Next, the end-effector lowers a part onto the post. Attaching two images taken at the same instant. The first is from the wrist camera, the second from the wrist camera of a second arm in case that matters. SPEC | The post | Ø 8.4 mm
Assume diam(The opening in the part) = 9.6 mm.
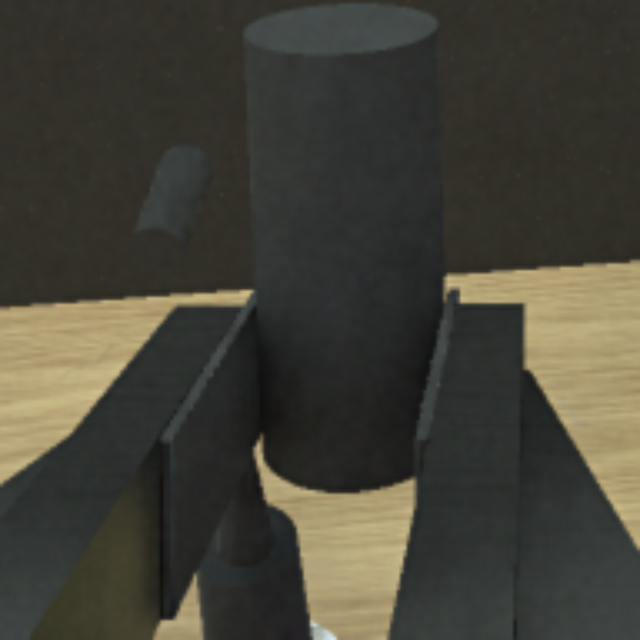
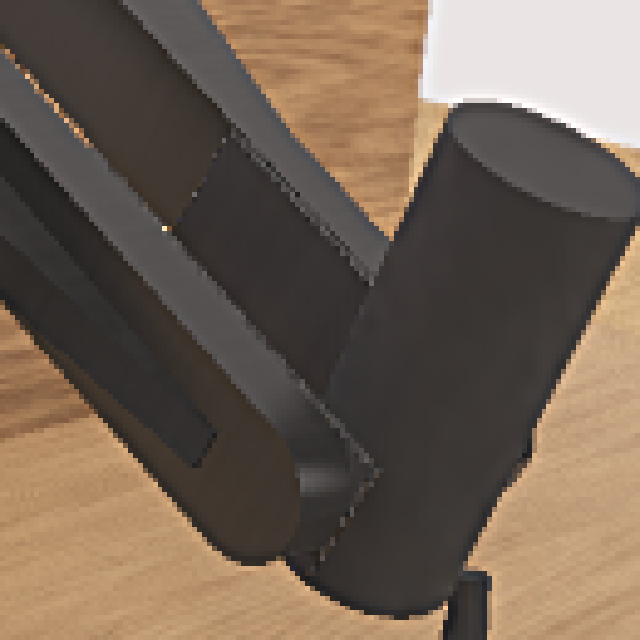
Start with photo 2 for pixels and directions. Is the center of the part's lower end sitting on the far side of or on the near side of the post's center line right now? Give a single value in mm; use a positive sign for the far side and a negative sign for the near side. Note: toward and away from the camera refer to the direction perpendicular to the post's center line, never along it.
-6

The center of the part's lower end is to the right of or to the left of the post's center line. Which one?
Left

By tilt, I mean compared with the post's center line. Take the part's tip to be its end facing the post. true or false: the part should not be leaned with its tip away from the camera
true

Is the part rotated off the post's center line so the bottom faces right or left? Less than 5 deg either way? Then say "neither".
Left

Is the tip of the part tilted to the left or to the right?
The tip is tilted to the left.
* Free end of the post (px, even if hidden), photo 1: [232, 440]
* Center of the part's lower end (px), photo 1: [356, 447]
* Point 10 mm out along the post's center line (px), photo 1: [219, 336]
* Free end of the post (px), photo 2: [473, 575]
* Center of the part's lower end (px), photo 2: [358, 558]
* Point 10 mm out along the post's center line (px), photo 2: [493, 434]
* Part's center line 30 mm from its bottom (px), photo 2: [548, 158]
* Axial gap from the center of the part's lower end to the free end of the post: 2 mm
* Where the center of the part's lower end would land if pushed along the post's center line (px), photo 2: [354, 590]
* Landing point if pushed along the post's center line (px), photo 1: [358, 470]
